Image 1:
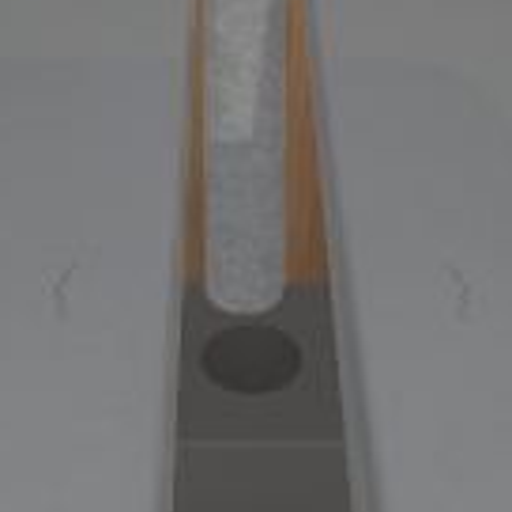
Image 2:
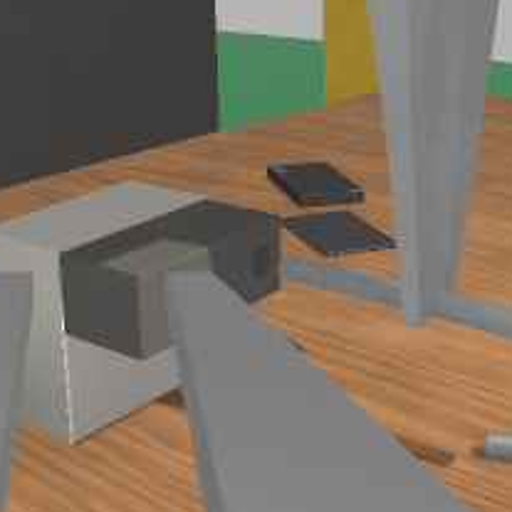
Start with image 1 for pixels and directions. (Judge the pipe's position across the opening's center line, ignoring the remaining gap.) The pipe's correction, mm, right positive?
1 mm
